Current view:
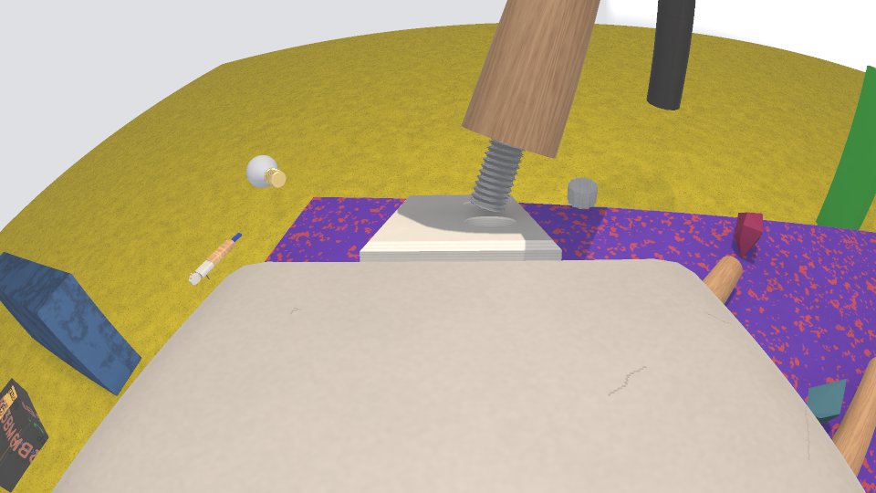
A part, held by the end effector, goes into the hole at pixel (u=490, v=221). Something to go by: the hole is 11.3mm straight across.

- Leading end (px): [486, 206]
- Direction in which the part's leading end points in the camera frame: [-0.29, 0.89, 0.35]
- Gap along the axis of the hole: 2 mm
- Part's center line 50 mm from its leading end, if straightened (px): [483, 16]
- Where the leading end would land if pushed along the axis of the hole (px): [486, 212]

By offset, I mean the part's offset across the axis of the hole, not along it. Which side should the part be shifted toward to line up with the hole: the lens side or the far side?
the lens side

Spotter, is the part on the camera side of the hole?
No

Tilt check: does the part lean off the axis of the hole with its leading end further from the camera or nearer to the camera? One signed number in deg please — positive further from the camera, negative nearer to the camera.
4

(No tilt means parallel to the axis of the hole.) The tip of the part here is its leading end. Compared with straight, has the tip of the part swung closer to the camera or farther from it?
farther

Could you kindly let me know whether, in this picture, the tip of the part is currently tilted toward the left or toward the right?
The tip is tilted toward the left.

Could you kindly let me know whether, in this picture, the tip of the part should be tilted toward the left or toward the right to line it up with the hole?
The tip should be tilted toward the right.
